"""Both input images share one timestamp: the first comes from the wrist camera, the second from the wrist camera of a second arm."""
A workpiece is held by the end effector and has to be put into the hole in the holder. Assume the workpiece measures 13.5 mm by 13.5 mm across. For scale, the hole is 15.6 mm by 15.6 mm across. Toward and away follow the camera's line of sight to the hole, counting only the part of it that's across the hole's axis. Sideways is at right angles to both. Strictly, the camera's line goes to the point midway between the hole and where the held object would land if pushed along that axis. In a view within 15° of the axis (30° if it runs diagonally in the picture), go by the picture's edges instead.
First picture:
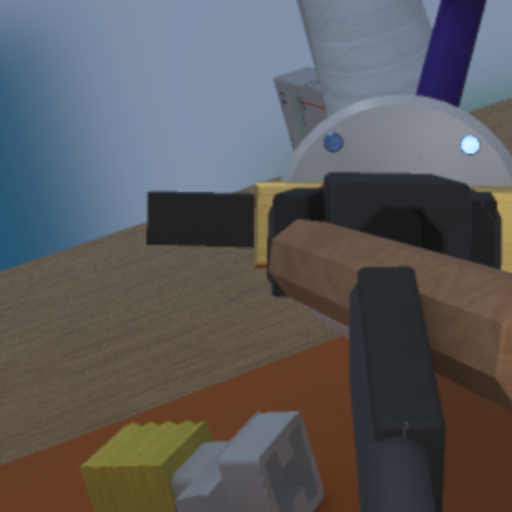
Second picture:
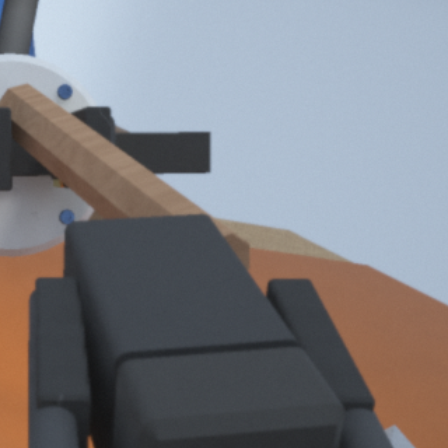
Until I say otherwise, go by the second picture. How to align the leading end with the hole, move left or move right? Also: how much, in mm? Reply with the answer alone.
left, 14.4 mm
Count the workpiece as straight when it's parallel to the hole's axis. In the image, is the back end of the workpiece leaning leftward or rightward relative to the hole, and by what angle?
Leftward, 14.0°
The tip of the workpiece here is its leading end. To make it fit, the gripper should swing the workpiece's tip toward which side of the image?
Left
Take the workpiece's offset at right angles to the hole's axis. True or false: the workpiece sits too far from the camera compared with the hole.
True
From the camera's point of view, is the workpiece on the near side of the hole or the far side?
The far side.
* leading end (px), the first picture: (306, 258)
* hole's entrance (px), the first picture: (400, 252)
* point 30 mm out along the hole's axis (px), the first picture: (418, 271)
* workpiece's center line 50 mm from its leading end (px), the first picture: (411, 299)
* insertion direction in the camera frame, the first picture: [-0.02, 0.00, 1.00]
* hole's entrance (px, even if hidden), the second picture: (134, 281)
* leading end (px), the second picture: (219, 268)
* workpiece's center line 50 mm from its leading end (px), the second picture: (92, 167)
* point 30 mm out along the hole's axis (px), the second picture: (98, 205)
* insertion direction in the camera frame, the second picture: [0.14, 0.44, -0.89]
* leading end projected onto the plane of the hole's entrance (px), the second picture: (227, 280)
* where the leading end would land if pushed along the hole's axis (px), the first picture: (306, 256)
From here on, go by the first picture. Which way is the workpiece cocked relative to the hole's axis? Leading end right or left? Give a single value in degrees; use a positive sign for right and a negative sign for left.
-15.9
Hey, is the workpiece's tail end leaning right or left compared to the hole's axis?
right
